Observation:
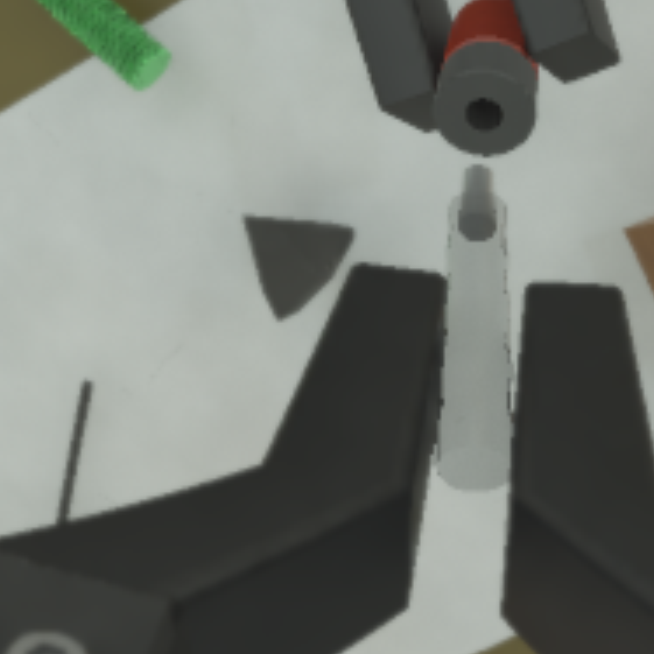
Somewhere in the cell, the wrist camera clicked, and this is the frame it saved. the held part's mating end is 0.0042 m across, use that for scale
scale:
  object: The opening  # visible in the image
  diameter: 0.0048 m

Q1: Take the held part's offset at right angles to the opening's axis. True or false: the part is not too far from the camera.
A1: False
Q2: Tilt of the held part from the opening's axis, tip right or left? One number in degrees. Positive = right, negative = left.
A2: -3.7
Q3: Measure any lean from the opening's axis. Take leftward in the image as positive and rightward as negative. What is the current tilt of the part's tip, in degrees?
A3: 3.7°
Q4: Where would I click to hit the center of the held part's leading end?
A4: (478, 177)
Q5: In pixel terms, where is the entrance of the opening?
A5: (483, 114)
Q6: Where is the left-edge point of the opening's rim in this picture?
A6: (464, 111)
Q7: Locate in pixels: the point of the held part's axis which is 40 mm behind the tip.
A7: (475, 397)
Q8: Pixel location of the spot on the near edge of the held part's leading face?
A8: (480, 163)
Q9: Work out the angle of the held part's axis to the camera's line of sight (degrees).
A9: 32.5°
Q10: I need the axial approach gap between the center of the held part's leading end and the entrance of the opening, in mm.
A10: 8 mm
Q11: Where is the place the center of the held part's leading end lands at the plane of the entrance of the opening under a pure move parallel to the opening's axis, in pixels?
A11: (482, 148)
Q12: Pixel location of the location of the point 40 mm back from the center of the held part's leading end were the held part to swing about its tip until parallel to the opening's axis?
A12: (446, 388)
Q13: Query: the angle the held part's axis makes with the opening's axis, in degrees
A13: 3.9°
